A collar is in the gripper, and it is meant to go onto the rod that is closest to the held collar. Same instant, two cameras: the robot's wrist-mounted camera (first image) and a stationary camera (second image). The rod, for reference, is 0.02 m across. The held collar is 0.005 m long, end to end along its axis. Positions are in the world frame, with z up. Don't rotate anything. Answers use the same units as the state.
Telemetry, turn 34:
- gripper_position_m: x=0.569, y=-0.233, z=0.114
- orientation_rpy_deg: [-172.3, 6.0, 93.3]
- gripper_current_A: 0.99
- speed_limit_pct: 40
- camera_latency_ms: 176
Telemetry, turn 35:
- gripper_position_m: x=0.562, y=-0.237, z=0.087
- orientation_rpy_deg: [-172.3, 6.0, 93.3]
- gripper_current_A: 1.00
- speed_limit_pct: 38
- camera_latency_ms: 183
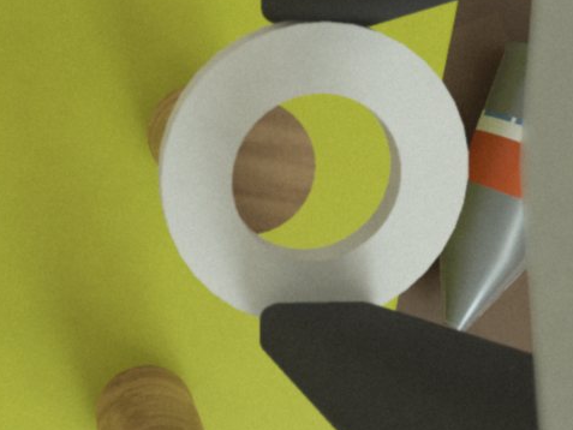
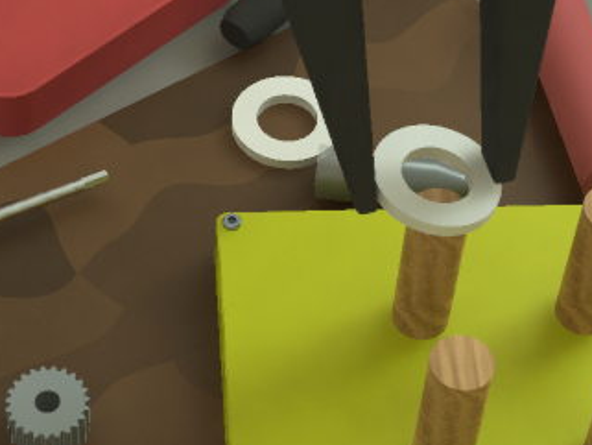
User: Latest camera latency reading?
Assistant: 183 ms
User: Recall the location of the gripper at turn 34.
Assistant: x=0.569, y=-0.233, z=0.114
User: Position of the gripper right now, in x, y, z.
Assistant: x=0.562, y=-0.237, z=0.087
